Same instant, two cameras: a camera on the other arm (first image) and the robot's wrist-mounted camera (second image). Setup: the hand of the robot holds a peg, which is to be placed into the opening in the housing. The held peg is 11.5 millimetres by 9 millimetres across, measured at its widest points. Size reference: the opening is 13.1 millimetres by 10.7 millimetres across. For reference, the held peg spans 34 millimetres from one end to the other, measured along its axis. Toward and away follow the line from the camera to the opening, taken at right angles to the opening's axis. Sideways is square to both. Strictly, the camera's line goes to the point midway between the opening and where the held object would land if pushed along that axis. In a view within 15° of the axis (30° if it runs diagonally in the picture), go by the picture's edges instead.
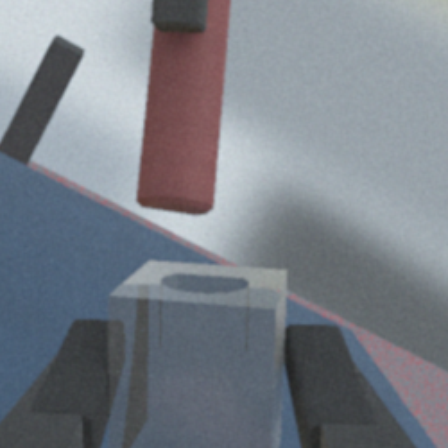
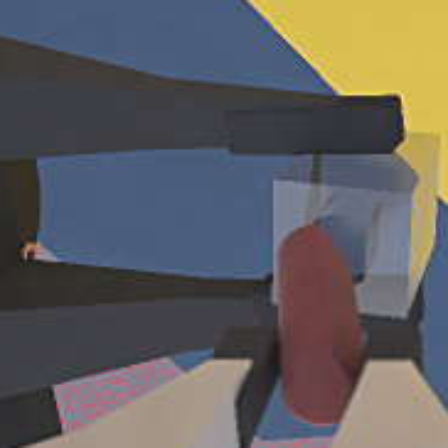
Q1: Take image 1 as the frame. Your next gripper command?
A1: Tilt the peg's back end 3.9 degrees to the left and 18.5 degrees nearer to the camera, pivoting on its tip. Roll it 32.3 degrees clockwise, as seen from its back end. Shift the peg 4.6 mm to the right. Then guide it straight in.
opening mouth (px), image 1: (204, 281)
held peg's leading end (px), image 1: (174, 209)
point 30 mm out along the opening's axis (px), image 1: (209, 75)
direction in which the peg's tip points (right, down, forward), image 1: [-0.10, 0.98, -0.18]
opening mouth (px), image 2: (341, 250)
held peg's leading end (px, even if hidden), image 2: (315, 255)
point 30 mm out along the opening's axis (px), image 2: (283, 351)
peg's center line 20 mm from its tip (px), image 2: (323, 325)
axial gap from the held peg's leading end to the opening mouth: 10.7 mm
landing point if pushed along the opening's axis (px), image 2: (334, 224)
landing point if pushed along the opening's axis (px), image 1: (173, 281)

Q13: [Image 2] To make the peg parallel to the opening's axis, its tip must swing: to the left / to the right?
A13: right

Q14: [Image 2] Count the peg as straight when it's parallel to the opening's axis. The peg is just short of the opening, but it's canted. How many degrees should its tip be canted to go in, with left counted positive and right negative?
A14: -17.1°

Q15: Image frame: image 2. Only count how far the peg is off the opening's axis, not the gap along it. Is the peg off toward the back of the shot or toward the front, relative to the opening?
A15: Toward the front
